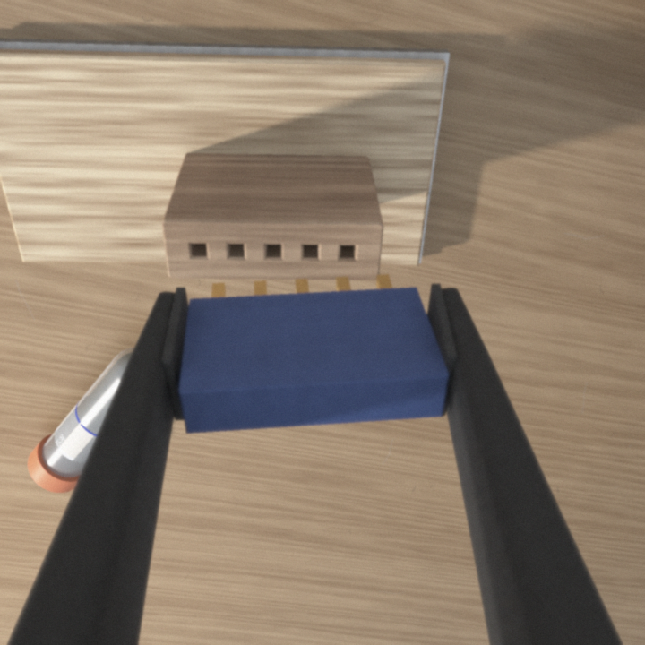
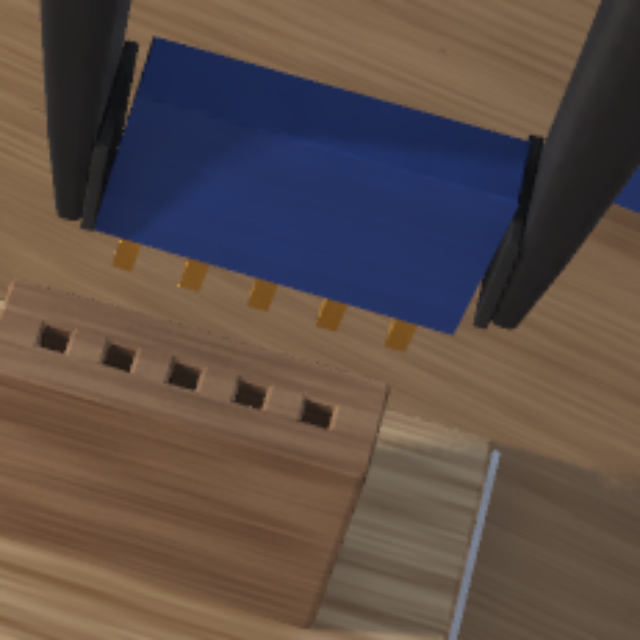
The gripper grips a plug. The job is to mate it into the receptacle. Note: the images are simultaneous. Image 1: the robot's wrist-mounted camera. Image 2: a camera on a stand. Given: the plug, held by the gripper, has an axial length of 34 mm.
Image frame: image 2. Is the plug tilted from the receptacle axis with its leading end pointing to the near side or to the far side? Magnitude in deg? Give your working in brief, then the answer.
If it were straight, the plug would be seen about 38° from end-on
It's seen about 38° from end-on
Its rear end leans 38 - 38 = 0°
=> 0°
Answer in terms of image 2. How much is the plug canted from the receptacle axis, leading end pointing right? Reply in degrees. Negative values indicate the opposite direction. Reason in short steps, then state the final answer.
Leading end at (259, 301)
30 mm back along its center line: (323, 142)
If it were straight, that would be at (305, 137)
The difference has a component of 18.1 px right
At about 9.57 px/mm, that's 18.1 / 9.57 = 1.9 mm
Its rear end leans asin(1.9 / 30) = 4° that way, so its leading end points left
=> -4
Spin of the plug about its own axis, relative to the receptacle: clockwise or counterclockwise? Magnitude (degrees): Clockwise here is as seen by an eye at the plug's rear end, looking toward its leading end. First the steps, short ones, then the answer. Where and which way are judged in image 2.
Across its leading end, its midline runs from (113, 258) to (406, 344)
Matched to the receptacle, that would run from (115, 254) to (405, 348)
So it's rolled about 2° counterclockwise
=> counterclockwise, 2°
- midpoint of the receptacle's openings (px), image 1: (273, 251)
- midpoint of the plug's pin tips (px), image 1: (301, 283)
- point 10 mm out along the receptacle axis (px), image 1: (272, 277)
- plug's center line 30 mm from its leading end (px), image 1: (313, 386)
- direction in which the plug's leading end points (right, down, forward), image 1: [-0.09, -0.60, 0.80]
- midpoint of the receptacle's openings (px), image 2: (185, 374)
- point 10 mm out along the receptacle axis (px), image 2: (198, 325)
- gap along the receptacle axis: 15.3 mm
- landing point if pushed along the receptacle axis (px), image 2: (237, 376)
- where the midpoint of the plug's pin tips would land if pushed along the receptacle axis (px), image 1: (301, 244)
